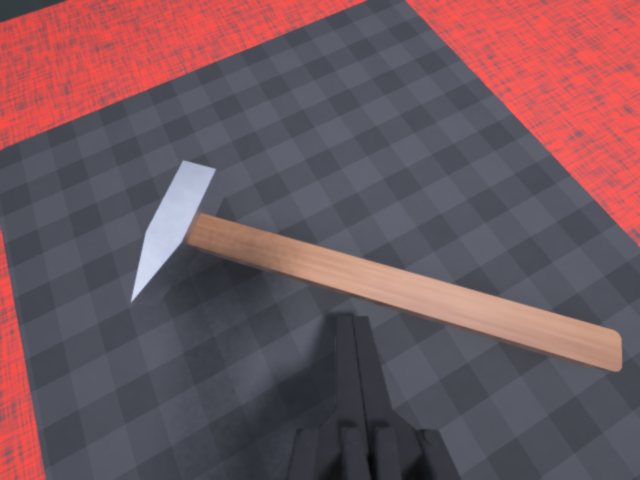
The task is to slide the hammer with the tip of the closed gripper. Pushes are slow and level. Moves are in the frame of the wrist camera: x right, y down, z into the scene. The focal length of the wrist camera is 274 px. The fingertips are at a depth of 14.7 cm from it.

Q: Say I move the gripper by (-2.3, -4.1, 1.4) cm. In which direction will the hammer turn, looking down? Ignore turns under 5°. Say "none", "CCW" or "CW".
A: CCW

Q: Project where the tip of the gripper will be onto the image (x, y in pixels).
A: (310, 252)

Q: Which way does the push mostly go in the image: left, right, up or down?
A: up

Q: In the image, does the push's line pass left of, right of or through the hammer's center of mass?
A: Right of it
